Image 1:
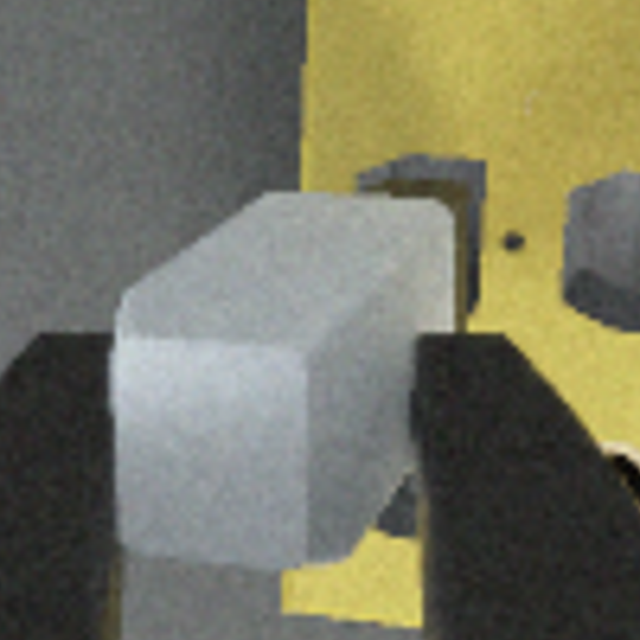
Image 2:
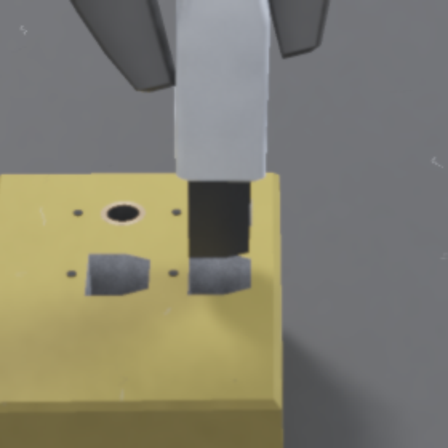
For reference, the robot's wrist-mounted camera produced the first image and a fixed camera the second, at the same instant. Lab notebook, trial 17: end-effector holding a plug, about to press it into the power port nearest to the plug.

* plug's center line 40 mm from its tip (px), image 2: (221, 46)
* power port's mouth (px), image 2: (219, 273)
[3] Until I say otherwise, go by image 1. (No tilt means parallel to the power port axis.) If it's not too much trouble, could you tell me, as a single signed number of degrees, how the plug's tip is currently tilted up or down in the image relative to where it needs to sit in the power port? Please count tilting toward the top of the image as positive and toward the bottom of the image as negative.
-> +3°
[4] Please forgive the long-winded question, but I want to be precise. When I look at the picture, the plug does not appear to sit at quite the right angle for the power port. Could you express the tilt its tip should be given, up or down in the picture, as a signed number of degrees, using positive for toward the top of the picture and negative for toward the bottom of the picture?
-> -3°
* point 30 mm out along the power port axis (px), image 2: (215, 136)
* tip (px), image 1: (404, 256)
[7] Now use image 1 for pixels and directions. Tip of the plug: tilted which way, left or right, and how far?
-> 3° to the right
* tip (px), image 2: (218, 240)
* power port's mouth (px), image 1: (417, 233)
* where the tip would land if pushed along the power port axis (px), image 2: (219, 271)
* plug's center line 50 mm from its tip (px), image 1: (228, 434)
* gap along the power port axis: 7.0 mm
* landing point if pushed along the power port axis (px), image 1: (418, 242)
